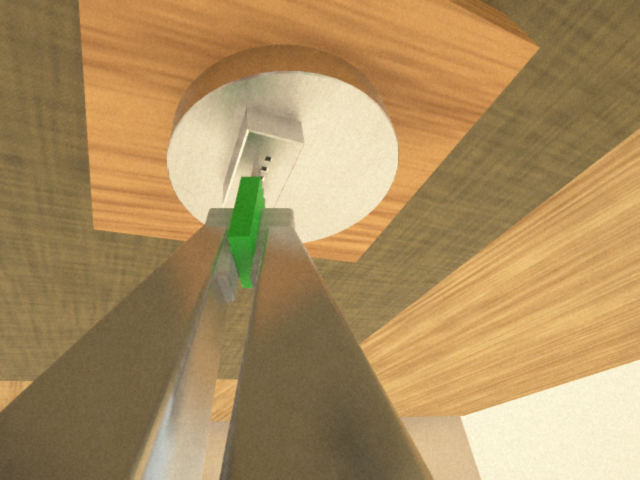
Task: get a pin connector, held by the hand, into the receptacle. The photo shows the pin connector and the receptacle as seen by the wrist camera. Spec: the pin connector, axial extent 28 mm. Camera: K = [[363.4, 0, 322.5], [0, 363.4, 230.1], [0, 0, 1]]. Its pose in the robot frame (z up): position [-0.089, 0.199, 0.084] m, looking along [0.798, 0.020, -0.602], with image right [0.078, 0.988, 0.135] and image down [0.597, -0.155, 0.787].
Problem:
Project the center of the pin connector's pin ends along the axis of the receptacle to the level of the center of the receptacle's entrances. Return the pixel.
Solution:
(260, 178)
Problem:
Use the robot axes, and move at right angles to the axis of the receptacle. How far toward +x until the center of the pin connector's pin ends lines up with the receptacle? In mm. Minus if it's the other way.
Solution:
0.1
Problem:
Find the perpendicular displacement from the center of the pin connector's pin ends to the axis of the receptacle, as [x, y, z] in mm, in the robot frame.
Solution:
[0.1, 0.0, 0.0]
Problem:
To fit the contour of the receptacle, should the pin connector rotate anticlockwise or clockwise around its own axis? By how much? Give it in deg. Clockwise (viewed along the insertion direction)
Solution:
23.3° clockwise
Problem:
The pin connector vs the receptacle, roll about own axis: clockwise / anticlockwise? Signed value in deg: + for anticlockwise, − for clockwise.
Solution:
23.3
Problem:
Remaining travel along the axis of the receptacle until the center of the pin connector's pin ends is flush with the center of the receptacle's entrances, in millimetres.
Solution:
0.8 mm
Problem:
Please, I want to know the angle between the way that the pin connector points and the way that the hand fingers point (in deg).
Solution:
0.0
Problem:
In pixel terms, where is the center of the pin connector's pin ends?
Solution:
(260, 180)
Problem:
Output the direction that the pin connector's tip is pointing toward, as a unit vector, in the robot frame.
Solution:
[0.08, 0.13, -0.99]
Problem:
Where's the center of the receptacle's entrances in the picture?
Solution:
(260, 178)
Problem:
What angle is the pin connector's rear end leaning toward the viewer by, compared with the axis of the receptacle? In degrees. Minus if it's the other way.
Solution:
3.4
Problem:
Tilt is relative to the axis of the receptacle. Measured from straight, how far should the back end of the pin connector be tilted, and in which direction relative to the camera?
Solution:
3.4°, away from the camera
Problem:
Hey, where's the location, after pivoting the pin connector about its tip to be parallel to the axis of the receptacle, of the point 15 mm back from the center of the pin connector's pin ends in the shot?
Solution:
(262, 223)
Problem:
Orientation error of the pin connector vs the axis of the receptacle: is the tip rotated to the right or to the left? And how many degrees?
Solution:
8.3° right
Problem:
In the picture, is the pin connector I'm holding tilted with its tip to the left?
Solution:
No
